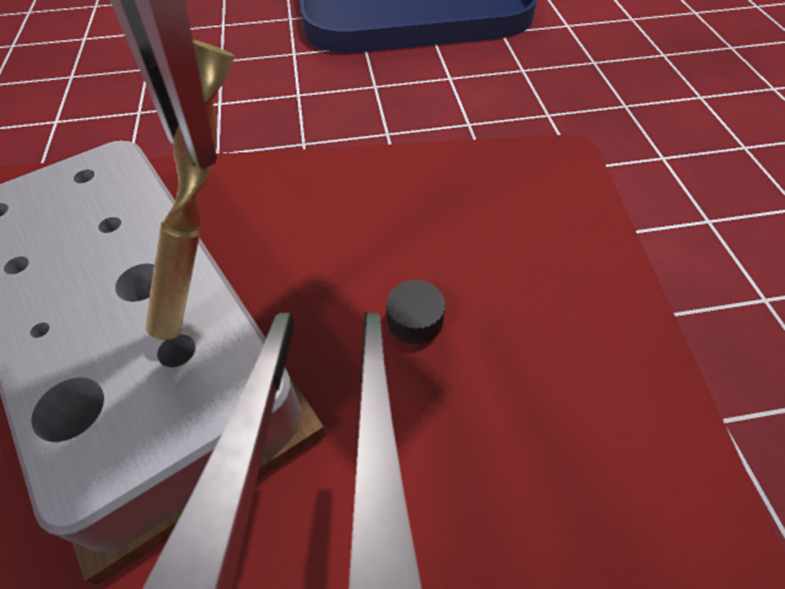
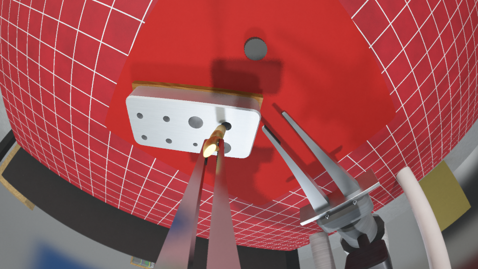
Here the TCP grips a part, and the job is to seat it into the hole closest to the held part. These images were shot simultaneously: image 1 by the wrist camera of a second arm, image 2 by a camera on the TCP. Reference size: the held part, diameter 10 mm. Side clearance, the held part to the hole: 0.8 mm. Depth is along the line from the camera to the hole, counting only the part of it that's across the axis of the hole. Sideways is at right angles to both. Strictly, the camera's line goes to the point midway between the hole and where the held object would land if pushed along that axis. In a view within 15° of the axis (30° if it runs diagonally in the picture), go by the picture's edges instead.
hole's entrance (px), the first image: (176, 350)
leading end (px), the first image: (163, 330)
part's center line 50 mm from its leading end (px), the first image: (189, 181)
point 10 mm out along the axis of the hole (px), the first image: (164, 333)
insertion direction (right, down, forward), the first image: [0.01, 0.59, 0.81]
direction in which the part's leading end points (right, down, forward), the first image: [-0.35, 0.79, 0.50]
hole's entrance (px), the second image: (226, 126)
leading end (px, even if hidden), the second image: (221, 129)
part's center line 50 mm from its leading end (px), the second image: (215, 139)
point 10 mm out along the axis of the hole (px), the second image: (225, 132)
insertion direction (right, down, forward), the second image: [0.00, -0.64, 0.77]
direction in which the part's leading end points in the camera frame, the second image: [0.00, -0.17, 0.99]
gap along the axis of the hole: 6 mm
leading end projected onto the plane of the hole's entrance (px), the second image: (221, 126)
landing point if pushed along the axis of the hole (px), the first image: (169, 340)
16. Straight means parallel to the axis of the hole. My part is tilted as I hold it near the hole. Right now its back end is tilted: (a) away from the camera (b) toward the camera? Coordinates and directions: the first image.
a
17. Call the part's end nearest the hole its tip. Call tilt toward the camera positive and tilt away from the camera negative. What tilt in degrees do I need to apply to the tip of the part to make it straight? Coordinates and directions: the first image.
-2°
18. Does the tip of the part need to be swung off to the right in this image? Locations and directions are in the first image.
Yes.
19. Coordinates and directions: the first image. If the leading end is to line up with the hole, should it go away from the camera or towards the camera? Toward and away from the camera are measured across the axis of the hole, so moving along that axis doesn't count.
towards
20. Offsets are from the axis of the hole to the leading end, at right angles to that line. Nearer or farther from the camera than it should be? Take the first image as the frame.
farther
